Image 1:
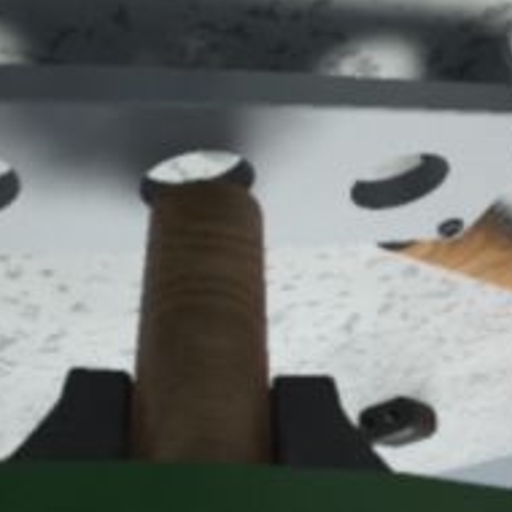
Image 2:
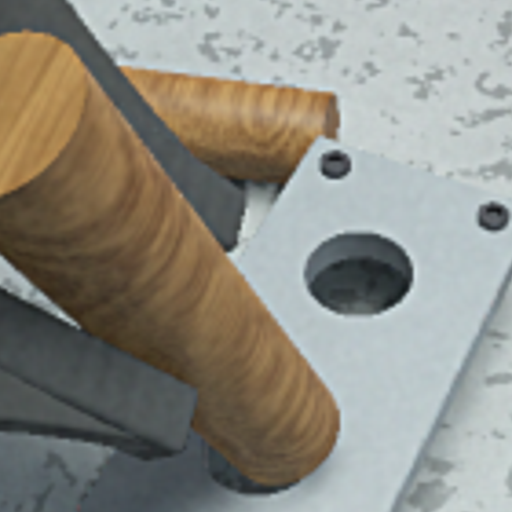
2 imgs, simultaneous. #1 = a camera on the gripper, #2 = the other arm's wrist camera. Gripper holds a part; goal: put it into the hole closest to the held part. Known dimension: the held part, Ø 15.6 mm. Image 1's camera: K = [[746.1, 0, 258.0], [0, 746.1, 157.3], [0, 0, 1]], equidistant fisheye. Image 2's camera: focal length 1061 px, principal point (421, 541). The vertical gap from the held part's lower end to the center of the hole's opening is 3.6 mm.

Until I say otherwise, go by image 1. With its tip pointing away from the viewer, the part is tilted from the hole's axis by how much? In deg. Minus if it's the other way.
15
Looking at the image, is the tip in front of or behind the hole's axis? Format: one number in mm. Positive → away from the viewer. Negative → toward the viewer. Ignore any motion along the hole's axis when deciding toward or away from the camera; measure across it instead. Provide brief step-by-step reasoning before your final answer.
Image 1: tip at (206, 219), hole at (197, 185)
Image 2: tip at (282, 428), hole at (260, 443)
Let g be the gap along the axis, d the offset away from image 1's camera, and s the offset to the right in image 1
s ≈ 0.3 mm
In image 1 it looks 4.7 mm out along the axis: 0.86 g + 0.51 d = 4.7
In image 2 it looks 3.2 mm across the axis (right is positive): 0.95 d + 0.31 s = 3.2
Solving: g = 3.5 mm, d = 3.3 mm
Answer: 3.3
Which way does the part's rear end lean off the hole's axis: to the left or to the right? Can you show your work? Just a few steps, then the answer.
Tip at (206, 219)
30 mm back along its center line: (200, 416)
If it were straight, that would be at (248, 434)
The difference has a component of 41.7 px to the left
At about 8.68 px/mm, that's 41.7 / 8.68 = 4.8 mm
Its rear end leans asin(4.8 / 30) = 9° that way, so its tip points to the right
Answer: Left
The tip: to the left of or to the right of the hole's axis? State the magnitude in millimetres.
Right, 0.3 mm
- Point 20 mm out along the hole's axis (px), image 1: (223, 323)
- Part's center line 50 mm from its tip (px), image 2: (67, 193)
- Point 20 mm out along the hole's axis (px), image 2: (241, 351)
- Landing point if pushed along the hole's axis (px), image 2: (285, 443)
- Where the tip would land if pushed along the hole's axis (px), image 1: (202, 196)
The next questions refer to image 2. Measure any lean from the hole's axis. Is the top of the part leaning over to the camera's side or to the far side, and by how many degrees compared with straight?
To the camera's side, 5 degrees.
